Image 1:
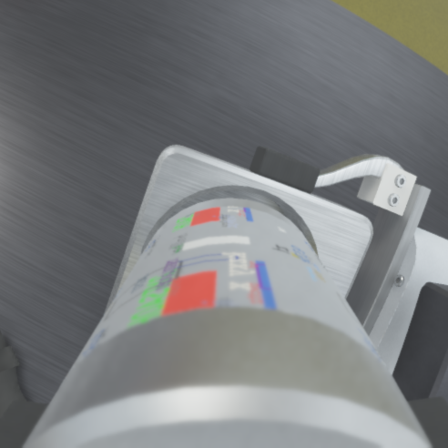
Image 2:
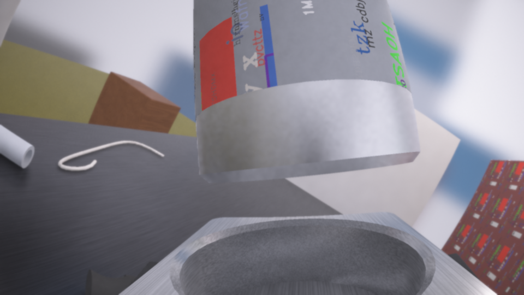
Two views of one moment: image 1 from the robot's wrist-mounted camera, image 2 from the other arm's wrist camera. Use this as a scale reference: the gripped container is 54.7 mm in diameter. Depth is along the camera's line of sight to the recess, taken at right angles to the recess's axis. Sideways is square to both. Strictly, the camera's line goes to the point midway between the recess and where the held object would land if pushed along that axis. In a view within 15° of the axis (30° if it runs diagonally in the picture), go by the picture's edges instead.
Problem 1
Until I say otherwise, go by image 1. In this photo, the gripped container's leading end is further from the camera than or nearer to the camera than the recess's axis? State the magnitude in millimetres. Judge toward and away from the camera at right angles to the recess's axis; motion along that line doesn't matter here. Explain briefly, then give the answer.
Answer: Image 1: leading end at (228, 286), recess at (230, 277)
Image 2: leading end at (311, 173), recess at (302, 252)
Let g be the gap along the axis, d the offset away from image 1's camera, and s the offset to the right in image 1
s ≈ -1.5 mm
In image 1 it looks 2.1 mm out along the axis: 0.34 g + 0.94 d + 0.01 s = 2.1
In image 2 it looks 19.7 mm out along the axis: 0.92 g - 0.25 d - 0.3 s = 19.7
Solving: g = 19.6 mm, d = -4.8 mm
Final answer: 4.8 mm nearer
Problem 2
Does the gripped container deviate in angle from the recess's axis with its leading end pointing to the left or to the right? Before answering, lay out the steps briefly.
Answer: Leading end at (228, 286)
50 mm back along its center line: (228, 373)
If it were straight, that would be at (255, 367)
The difference has a component of 27.3 px to the left
At about 5.0 px/mm, that's 27.3 / 5.0 = 5.5 mm
Its rear end leans asin(5.5 / 50) = 6° that way, so its leading end points to the right
Final answer: Right
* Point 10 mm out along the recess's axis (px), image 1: (234, 287)
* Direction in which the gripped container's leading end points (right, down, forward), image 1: [0.13, -0.18, 0.98]
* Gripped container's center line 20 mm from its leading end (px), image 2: (302, 95)
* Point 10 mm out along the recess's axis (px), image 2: (301, 214)
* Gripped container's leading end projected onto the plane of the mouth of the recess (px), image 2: (312, 246)
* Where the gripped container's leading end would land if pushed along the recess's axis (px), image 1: (221, 267)
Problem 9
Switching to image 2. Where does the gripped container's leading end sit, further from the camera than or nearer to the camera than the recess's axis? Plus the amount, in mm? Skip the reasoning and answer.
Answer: 4.3 mm further
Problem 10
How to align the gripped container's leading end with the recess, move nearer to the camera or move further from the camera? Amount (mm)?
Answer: 4.3 mm nearer
